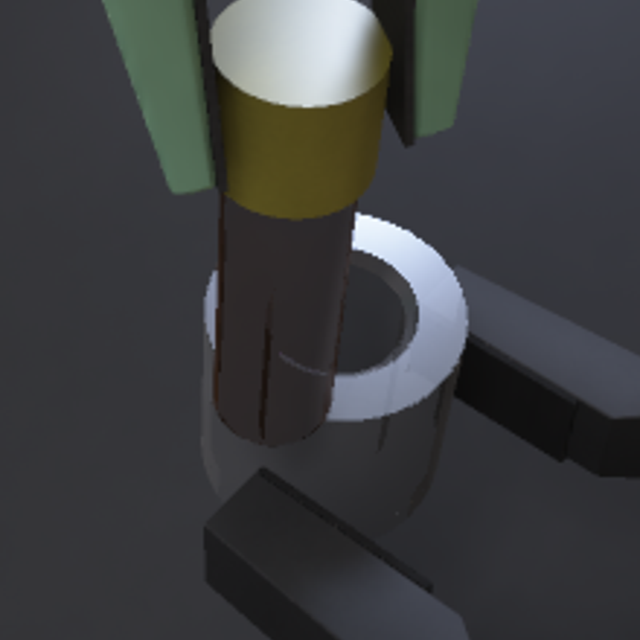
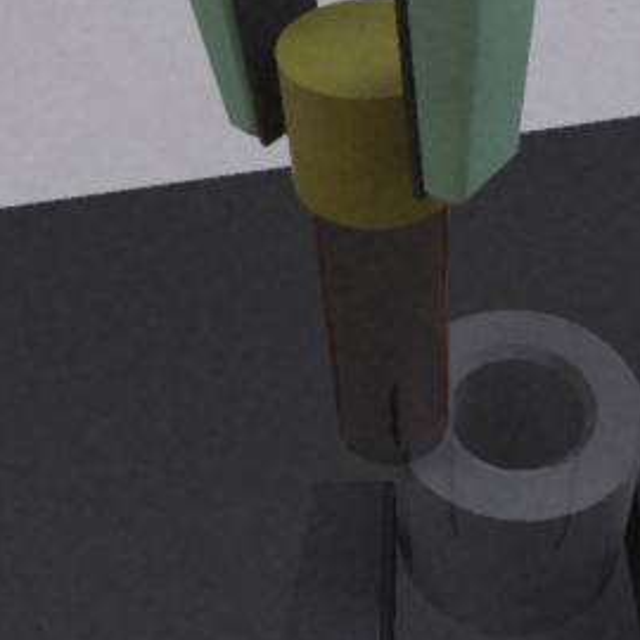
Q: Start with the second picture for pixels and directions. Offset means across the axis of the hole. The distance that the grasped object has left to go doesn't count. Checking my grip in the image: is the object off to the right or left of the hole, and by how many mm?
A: Left, 13.5 mm
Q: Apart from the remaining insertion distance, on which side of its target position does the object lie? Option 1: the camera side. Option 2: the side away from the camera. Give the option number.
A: 1
